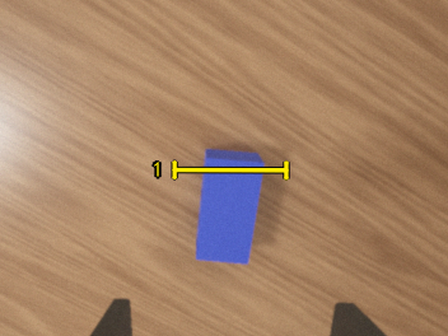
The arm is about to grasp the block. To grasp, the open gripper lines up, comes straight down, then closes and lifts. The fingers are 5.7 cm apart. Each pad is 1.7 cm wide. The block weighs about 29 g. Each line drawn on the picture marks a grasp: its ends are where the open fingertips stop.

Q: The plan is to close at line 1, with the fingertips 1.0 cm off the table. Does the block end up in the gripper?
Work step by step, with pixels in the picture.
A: Open fingertips: (174, 169) and (286, 170)
Way in: clear.
The fingers overlap it by 1.1 cm from their tips.
Width at the pads: 2.8 cm
Once gripped, the pads press on it head-on.
Weight: about 29 g
Center of mass: (226, 206), 2.1 cm horizontally from the middle of where it's gripped
The pads can hold that.
Answer: Yes.
